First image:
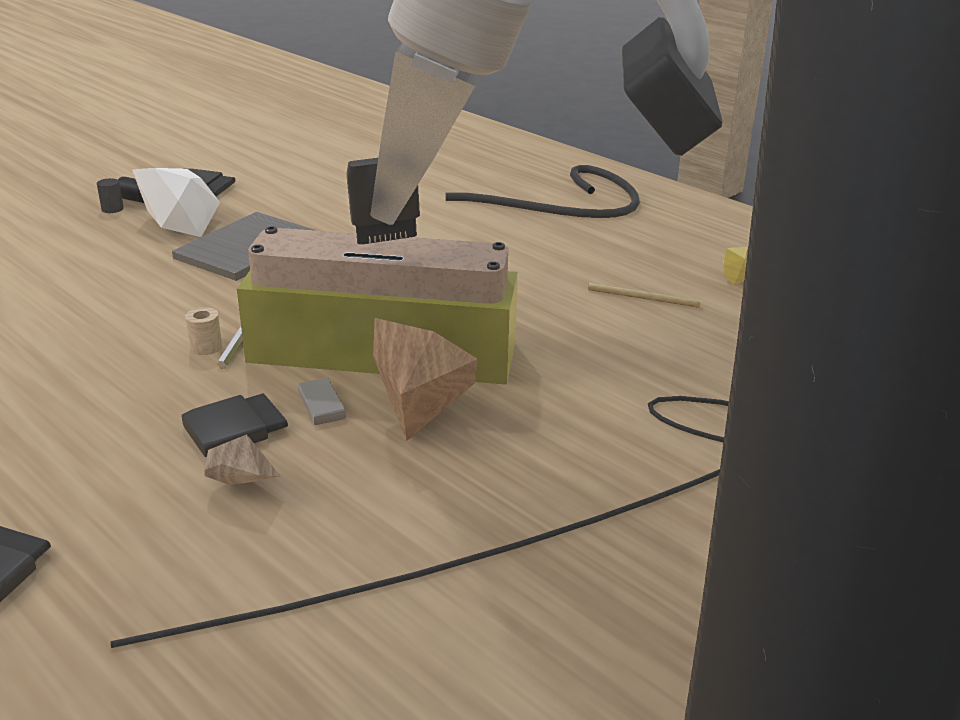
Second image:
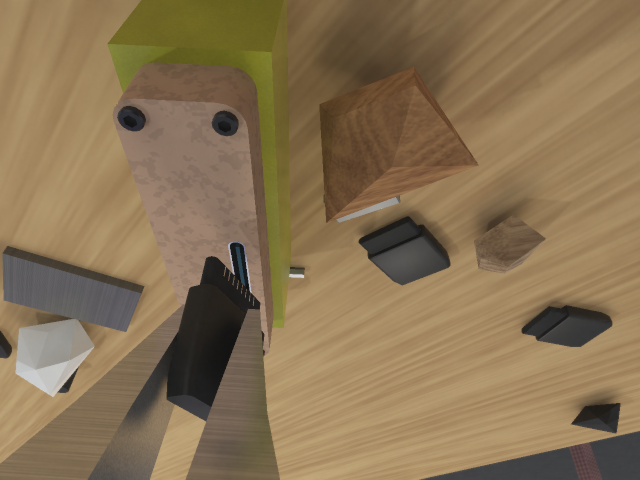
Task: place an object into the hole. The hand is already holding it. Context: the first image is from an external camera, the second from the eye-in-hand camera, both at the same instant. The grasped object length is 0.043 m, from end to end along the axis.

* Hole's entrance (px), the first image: (373, 256)
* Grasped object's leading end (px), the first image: (387, 239)
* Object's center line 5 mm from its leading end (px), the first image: (386, 230)
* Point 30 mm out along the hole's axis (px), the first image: (371, 203)
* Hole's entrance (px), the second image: (240, 270)
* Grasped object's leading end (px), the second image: (234, 282)
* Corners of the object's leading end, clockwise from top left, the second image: (203, 258), (215, 255), (262, 303), (251, 305)
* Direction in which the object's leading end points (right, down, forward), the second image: [0.03, -0.76, 0.64]
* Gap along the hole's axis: 11 mm
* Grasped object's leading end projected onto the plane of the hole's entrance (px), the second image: (240, 257)
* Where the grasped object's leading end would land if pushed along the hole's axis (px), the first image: (387, 258)
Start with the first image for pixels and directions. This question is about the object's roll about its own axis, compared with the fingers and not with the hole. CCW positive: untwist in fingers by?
-24°
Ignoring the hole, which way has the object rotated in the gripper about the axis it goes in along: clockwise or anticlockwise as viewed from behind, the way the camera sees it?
anticlockwise
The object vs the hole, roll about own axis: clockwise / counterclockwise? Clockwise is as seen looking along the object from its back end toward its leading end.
Counterclockwise
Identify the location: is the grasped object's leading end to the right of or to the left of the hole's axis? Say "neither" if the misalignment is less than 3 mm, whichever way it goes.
Right
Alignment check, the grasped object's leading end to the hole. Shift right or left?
Left
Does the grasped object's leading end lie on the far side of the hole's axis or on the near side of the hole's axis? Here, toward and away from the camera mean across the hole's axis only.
Near side
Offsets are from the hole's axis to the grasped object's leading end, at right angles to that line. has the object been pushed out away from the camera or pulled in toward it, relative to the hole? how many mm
pulled in toward the camera, 2 mm
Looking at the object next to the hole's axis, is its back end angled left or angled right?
Left
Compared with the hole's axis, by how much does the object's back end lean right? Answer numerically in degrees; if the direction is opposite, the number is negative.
-2
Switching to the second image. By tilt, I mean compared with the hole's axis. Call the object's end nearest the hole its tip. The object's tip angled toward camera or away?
toward
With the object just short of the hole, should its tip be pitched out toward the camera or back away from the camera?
Back away from the camera
